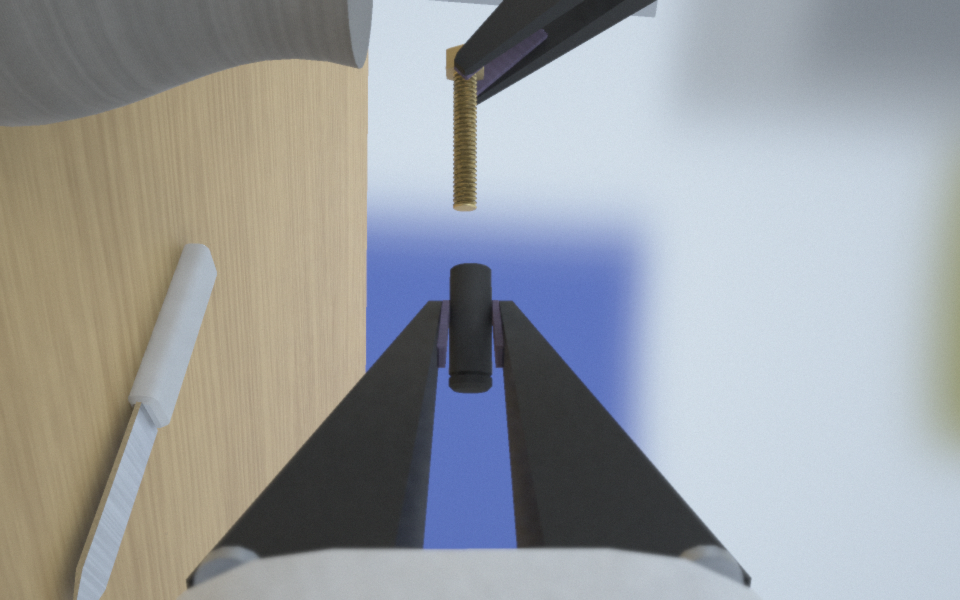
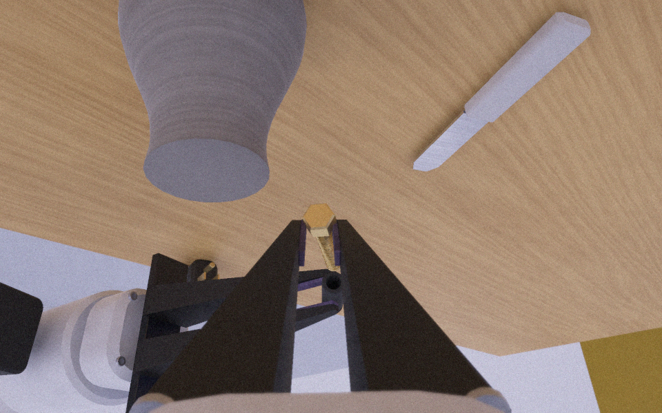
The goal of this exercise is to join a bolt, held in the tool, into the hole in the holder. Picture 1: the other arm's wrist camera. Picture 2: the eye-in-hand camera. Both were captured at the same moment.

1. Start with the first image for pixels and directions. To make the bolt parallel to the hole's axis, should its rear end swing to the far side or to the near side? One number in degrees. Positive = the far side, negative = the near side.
8
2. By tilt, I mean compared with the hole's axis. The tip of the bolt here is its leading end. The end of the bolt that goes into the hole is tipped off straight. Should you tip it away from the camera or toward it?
toward
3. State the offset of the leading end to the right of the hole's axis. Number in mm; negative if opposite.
-1.4
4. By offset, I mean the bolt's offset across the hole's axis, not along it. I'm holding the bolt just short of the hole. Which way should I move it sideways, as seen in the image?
Right.
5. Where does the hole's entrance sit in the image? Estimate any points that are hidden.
x=470, y=269
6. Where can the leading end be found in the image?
x=464, y=208
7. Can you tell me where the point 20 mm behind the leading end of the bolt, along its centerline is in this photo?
x=464, y=129
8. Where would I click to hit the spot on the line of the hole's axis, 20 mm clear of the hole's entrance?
x=470, y=191
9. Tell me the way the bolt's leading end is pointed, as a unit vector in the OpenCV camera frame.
[0.00, 0.99, -0.15]
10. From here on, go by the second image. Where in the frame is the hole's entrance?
x=333, y=282
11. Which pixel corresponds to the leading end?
x=333, y=264
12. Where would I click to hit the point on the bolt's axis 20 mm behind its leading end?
x=326, y=242
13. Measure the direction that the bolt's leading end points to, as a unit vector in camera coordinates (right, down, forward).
[0.13, 0.49, 0.86]
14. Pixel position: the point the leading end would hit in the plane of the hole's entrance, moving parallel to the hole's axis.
x=333, y=279
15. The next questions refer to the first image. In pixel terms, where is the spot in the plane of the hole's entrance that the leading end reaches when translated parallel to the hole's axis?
x=464, y=269
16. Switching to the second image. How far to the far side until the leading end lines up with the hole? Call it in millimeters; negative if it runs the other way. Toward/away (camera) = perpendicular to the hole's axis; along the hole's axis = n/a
-1.4
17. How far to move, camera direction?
1.4 mm toward the camera.
